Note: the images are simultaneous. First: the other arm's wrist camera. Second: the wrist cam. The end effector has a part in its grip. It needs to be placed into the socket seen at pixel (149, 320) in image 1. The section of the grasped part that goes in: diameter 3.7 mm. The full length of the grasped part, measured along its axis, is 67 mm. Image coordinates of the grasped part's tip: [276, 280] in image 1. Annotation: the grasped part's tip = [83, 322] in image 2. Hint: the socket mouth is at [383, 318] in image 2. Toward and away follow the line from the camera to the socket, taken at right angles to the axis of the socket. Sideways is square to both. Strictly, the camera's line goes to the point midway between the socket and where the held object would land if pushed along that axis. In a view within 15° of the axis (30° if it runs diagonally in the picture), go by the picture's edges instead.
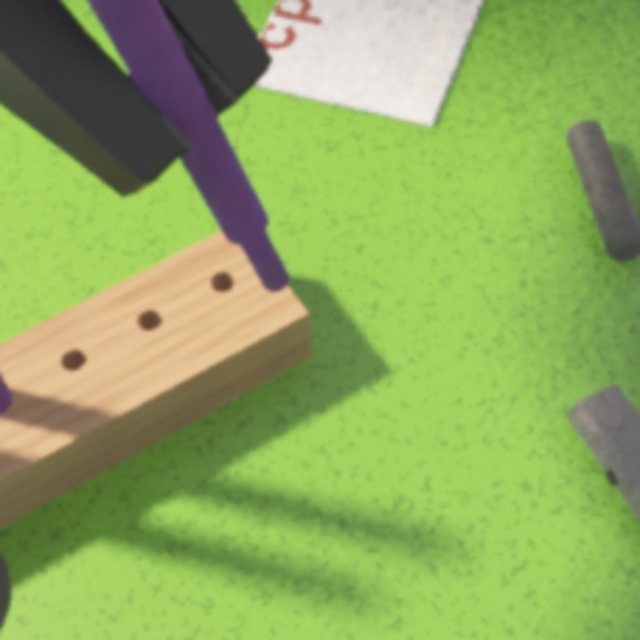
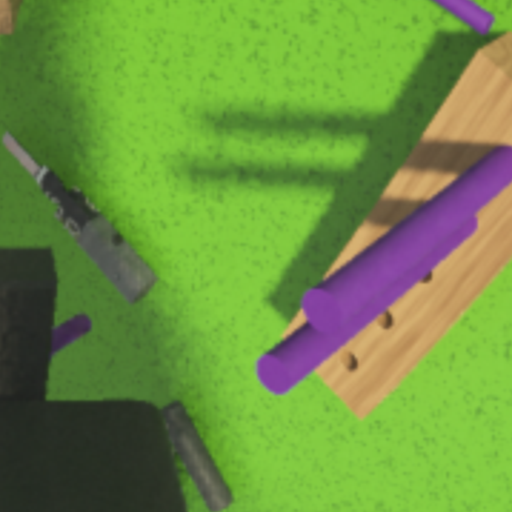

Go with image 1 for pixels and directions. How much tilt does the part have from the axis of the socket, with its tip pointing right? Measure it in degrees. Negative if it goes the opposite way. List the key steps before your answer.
Tip at [276, 280]
30 mm back along its center line: [195, 133]
If it were straight, that would be at [251, 118]
The difference has a component of 58.2 px left
At about 9.44 px/mm, that's 58.2 / 9.44 = 6.2 mm
Its rear end leans asin(6.2 / 30) = 12° that way, so its tip points right
So: 12

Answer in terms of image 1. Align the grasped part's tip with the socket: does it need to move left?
Yes

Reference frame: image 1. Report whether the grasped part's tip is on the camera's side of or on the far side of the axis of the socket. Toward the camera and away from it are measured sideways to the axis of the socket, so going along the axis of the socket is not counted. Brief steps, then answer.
Image 1: tip at [276, 280], socket at [149, 320]
Image 2: tip at [83, 322], socket at [383, 318]
Let g be the gap along the axis, d the offset away from image 1's camera, and s the offset to the right in image 1
s ≈ 19.0 mm
In image 1 it looks 0.0 mm out along the axis: 0.57 g + 0.82 d - 0.07 s = 0.0
In image 2 it looks -31.9 mm across the axis (down is positive): 0.99 d - 0.17 s = -31.9
Solving: g = 44.0 mm, d = -29.0 mm
So: Camera's side
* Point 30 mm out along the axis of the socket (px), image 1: [114, 209]
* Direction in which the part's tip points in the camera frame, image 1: [0.25, 0.50, 0.83]
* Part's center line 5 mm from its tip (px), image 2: [66, 333]
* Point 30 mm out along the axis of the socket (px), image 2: [290, 396]
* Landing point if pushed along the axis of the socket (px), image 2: [238, 226]
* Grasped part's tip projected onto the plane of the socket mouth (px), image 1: [300, 440]

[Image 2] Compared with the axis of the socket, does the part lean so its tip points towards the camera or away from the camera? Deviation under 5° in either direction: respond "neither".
Away

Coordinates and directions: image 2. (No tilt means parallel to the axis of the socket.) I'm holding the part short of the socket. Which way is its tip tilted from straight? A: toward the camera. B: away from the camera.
B
